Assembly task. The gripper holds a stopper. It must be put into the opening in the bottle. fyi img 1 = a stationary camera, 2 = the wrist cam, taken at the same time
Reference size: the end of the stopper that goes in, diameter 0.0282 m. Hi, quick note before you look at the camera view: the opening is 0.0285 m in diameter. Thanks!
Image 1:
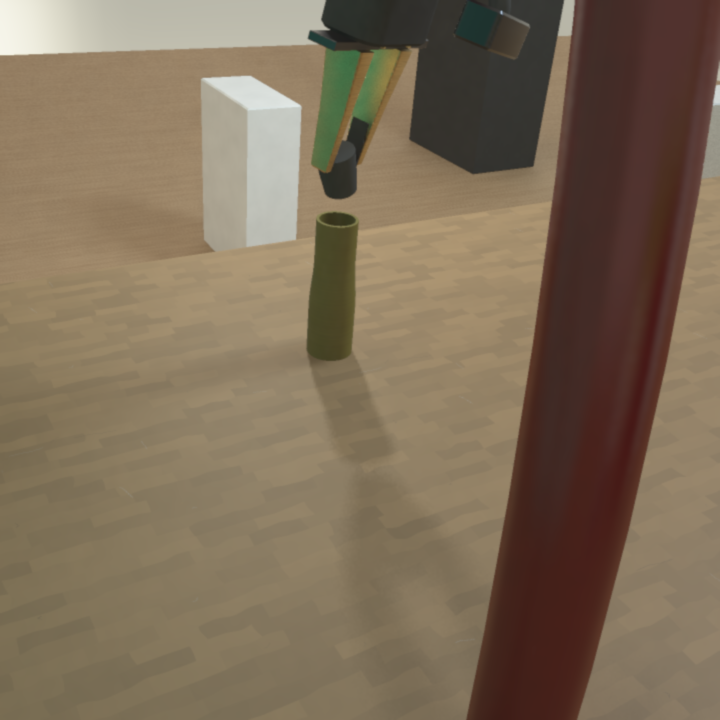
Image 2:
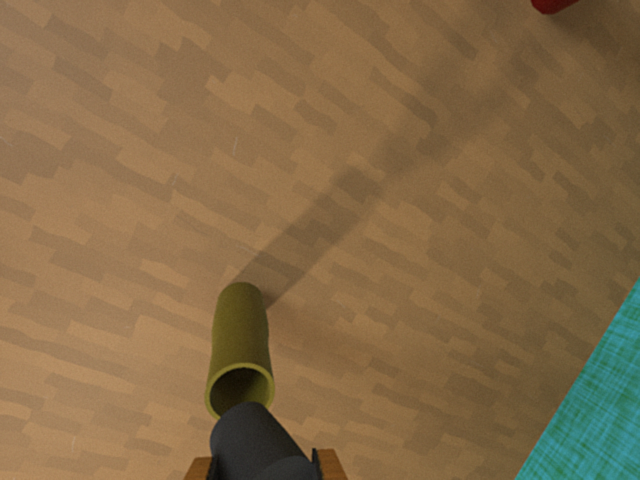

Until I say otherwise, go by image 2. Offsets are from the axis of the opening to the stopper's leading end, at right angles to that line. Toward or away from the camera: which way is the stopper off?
Toward the camera

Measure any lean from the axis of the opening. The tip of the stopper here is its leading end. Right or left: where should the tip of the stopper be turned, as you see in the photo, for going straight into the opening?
right
